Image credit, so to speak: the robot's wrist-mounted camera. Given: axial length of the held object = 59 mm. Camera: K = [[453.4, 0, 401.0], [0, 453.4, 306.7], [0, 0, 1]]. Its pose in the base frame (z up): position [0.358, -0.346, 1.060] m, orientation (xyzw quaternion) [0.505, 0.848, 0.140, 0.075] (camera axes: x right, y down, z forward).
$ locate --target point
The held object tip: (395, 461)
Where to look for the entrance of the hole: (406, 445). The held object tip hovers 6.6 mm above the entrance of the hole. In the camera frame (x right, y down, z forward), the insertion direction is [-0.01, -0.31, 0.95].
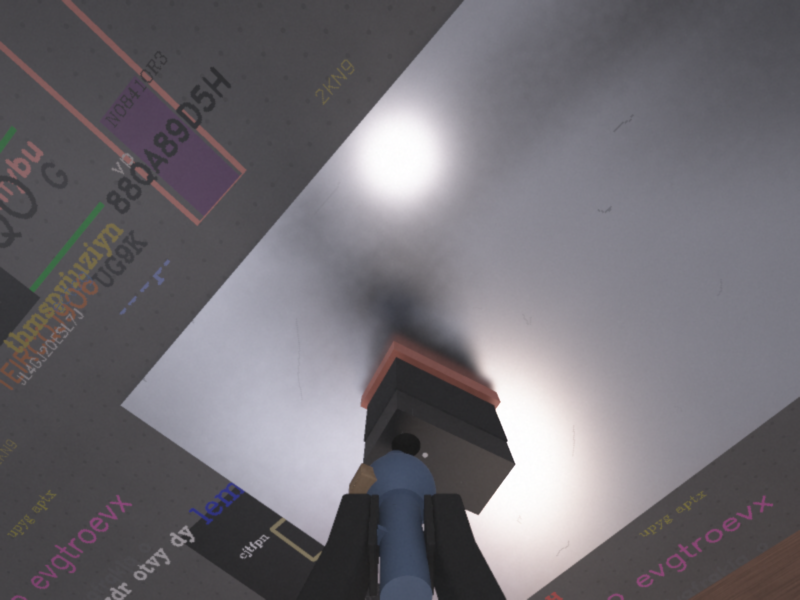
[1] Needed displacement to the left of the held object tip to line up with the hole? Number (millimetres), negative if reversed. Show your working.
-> Tip at (395, 461), hole at (406, 445)
Gap along the axis ≈ 6.6 mm
Pushed straight in, it lands at (395, 450)
Its miss has a component of 10.5 px to the left
Scale that way ≈ 2.59 px/mm
Offset = 10.5 / 2.59 = 4.1 mm
Answer: -4.1
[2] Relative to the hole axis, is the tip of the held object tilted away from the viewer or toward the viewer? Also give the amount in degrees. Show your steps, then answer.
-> If it were straight, the held object would be seen about 37° from end-on
It's seen about 33° from end-on
Its back end leans 37 - 33 = 4° toward the viewer, so its tip points away from the viewer
Answer: Away, 4°
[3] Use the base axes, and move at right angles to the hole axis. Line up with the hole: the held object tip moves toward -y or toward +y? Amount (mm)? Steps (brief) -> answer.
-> Move to the right ≈ 4.1 mm, along [-0.49, 0.87, 0.00]
Move away from the viewer ≈ -2.1 mm, along [0.87, 0.49, 0.00]
y: 4.1 × 0.87 + -2.1 × 0.49 = 2.5 mm
Answer: +y, 2.5 mm
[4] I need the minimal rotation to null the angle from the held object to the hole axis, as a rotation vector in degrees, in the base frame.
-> [0, 5, 0]
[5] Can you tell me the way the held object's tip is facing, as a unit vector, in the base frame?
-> [0.08, 0.00, -1.00]
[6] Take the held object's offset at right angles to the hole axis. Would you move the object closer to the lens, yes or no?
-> Yes
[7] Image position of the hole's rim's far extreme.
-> (406, 458)
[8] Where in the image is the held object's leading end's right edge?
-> (408, 461)
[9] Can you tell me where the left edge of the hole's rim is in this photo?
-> (391, 446)
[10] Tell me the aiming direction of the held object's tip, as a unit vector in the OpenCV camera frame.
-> [-0.06, -0.24, 0.97]
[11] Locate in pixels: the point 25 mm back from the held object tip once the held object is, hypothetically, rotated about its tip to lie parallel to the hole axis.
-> (395, 511)
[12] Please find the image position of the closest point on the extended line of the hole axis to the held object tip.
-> (406, 456)
